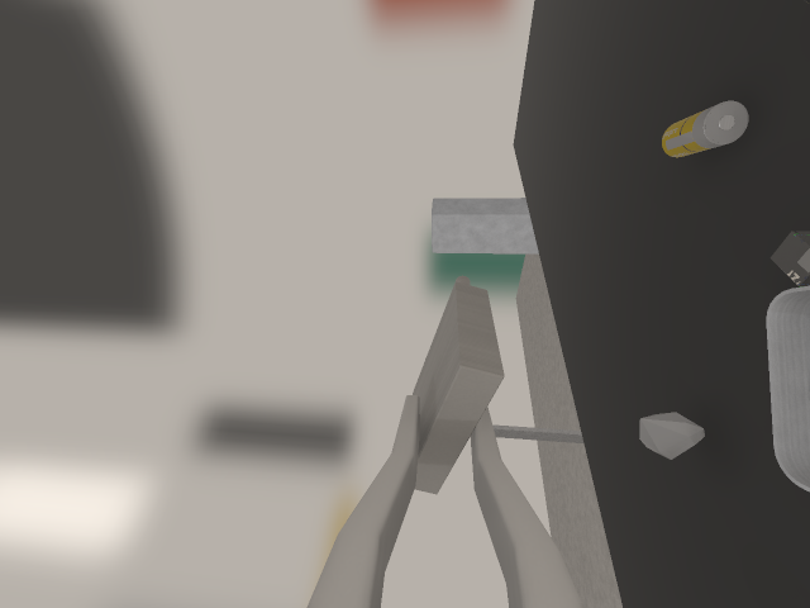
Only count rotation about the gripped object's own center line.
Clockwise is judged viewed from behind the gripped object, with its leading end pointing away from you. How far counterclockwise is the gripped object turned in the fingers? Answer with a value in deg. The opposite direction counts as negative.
-17
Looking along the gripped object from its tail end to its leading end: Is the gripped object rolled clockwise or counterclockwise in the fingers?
Clockwise
